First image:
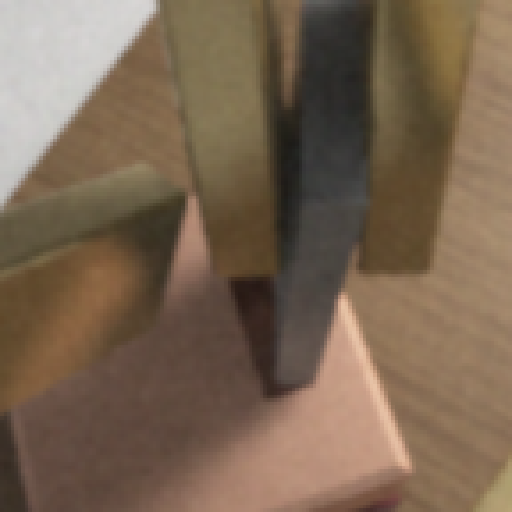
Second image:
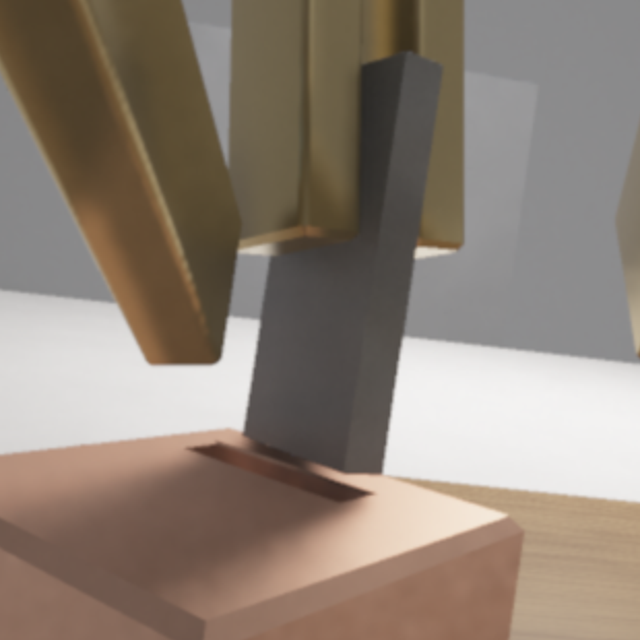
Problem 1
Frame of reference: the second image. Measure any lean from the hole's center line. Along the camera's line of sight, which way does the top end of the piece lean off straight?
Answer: Away from the camera

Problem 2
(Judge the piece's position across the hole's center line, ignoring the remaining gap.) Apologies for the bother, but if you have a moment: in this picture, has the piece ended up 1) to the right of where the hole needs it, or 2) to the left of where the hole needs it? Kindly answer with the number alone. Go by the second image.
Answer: 1

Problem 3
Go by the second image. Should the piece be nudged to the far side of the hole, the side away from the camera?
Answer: No

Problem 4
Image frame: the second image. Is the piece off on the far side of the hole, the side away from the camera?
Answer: Yes
